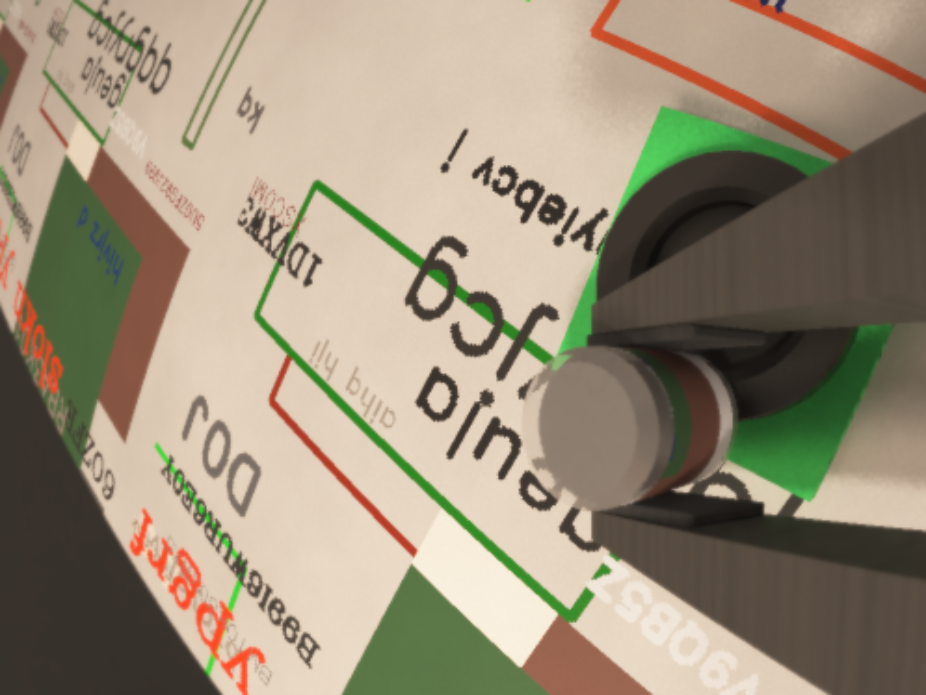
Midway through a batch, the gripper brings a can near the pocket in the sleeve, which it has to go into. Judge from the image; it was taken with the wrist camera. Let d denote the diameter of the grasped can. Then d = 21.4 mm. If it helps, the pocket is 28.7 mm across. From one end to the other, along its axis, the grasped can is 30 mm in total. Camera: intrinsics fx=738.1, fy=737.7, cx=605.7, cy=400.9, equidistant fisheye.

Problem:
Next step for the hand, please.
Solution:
Tilt the can's tail end 3.1° up in the image and 6.8° towards the camera, pivoting on its leading end. Move the can 22.7 mm up in the image. Then slide it straight in.
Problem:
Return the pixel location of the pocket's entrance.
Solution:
(720, 282)
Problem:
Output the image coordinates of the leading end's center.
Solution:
(681, 417)
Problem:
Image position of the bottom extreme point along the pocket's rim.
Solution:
(704, 368)
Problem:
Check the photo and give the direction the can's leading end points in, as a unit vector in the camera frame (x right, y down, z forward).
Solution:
[0.53, -0.04, 0.84]
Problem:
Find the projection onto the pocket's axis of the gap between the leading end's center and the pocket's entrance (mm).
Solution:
2.3
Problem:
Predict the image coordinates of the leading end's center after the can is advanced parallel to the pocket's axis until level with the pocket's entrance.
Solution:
(686, 417)
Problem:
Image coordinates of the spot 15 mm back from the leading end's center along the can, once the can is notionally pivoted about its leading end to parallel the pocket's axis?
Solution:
(647, 420)
